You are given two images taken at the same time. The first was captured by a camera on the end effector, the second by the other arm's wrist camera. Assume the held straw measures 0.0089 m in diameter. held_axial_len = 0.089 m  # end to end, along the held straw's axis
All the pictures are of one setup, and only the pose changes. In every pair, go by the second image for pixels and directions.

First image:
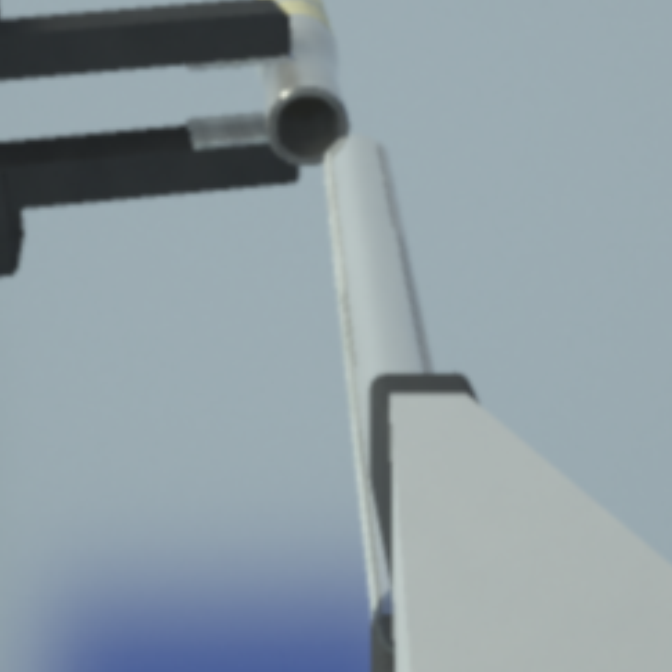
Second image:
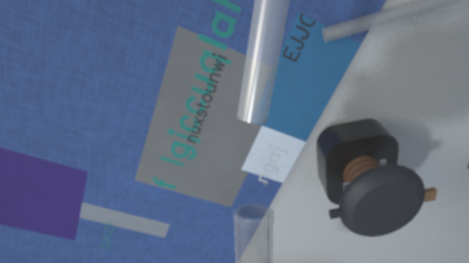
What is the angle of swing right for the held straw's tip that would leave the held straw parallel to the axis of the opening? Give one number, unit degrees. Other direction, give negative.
10
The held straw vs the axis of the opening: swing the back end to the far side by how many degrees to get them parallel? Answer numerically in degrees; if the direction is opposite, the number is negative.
1
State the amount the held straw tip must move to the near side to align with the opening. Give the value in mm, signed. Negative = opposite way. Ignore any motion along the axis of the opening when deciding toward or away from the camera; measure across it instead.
5.6
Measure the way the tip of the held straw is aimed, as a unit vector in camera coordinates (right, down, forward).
[-0.17, 0.89, 0.42]

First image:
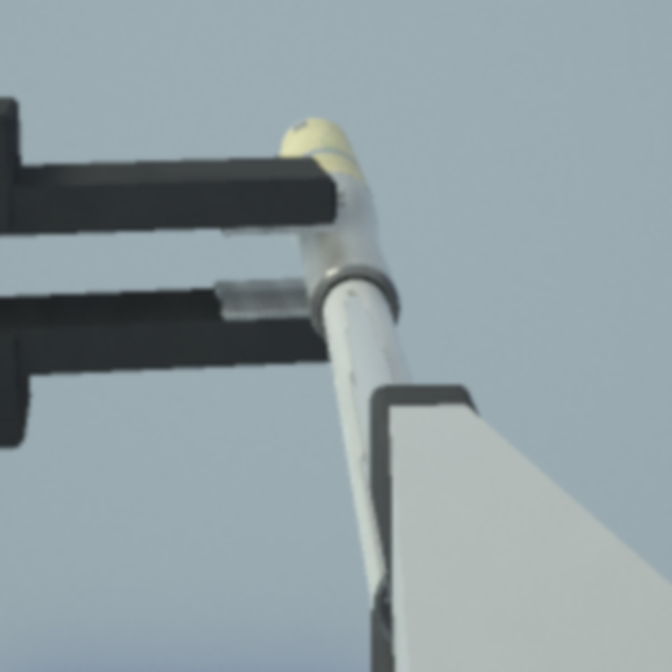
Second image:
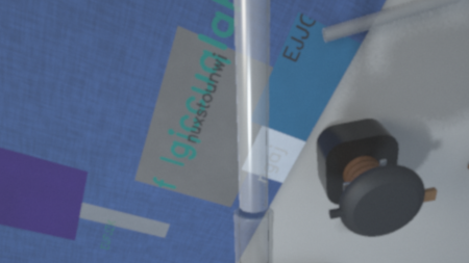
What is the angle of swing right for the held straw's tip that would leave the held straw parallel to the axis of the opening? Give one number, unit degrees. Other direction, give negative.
0
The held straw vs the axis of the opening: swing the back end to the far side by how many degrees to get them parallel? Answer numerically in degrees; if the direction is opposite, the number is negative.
0
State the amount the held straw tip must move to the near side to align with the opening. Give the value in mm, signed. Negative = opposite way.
0.0
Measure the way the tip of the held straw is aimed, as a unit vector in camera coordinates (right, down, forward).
[0.00, 0.91, 0.42]

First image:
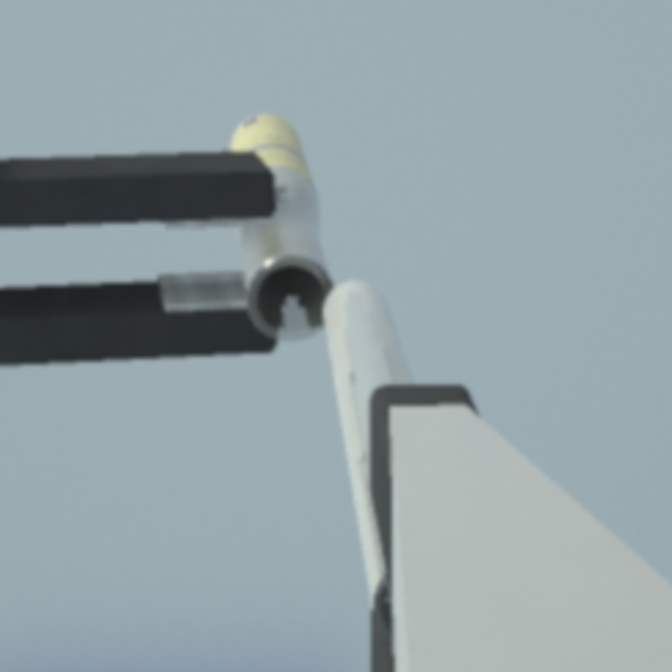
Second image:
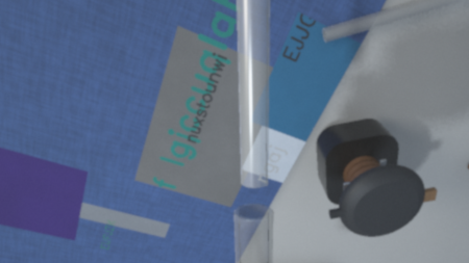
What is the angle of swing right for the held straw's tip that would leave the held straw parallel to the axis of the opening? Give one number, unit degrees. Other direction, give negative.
0
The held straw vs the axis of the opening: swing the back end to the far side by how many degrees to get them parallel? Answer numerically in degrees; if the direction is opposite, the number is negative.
1
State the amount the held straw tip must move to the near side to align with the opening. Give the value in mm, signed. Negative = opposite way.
8.7
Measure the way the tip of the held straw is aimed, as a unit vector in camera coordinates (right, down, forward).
[0.00, 0.90, 0.43]

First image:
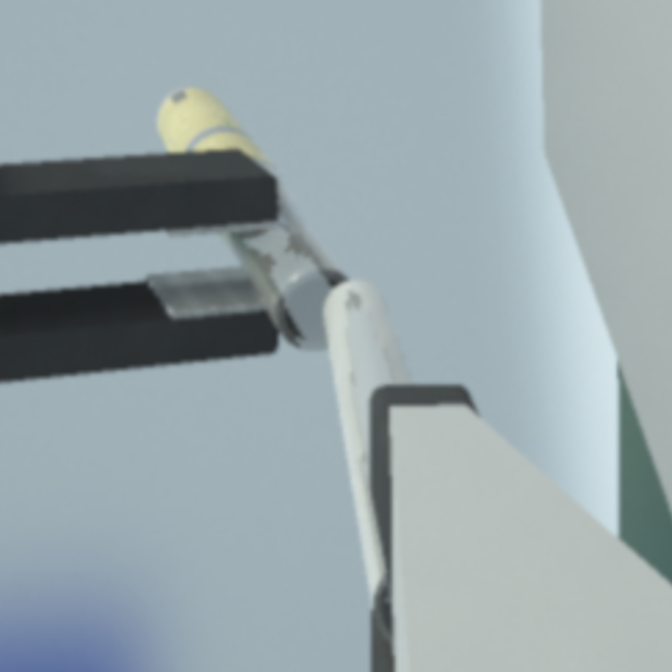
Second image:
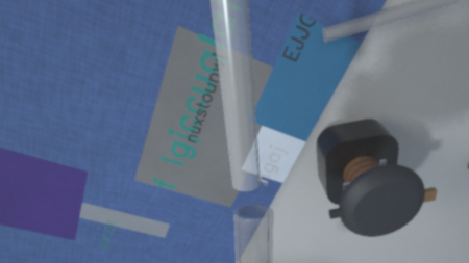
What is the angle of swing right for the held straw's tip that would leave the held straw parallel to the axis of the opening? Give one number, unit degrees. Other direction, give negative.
-4
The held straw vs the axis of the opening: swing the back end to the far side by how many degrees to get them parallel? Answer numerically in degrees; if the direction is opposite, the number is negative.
10
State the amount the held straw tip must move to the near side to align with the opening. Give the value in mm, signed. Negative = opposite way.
3.6
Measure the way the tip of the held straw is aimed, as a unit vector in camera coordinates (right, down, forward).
[0.06, 0.82, 0.56]

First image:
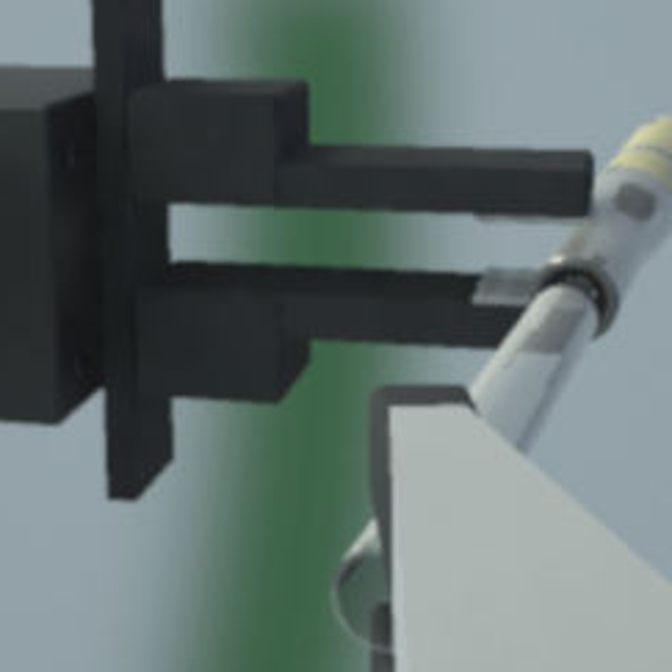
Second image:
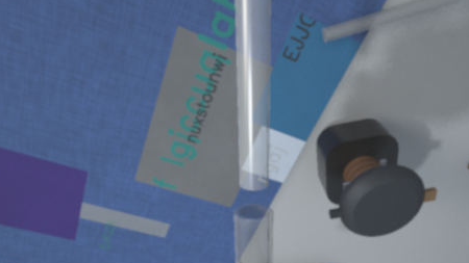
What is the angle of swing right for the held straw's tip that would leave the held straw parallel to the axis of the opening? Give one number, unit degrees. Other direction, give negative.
0
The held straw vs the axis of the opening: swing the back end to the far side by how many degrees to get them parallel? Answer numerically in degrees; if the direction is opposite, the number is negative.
0
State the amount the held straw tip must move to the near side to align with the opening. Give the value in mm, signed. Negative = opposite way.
0.1
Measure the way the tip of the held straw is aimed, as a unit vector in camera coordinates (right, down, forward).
[0.00, 0.91, 0.42]
